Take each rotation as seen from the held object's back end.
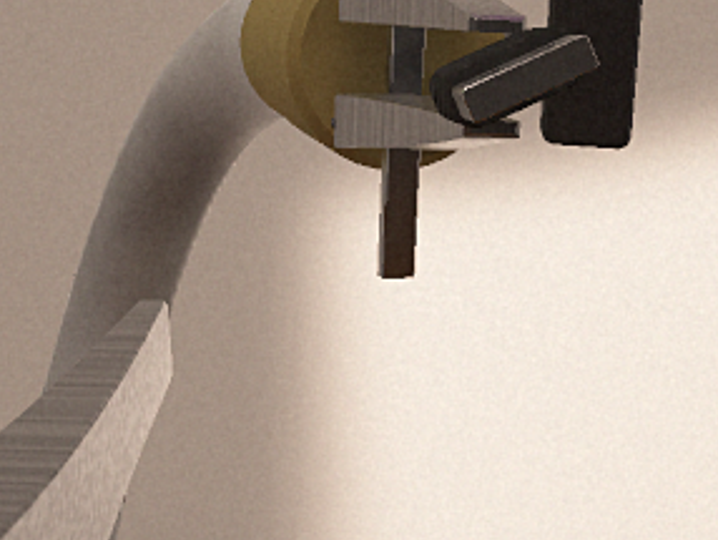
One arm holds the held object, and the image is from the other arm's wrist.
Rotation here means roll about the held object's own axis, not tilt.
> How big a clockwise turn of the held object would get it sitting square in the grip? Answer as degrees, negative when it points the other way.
-26
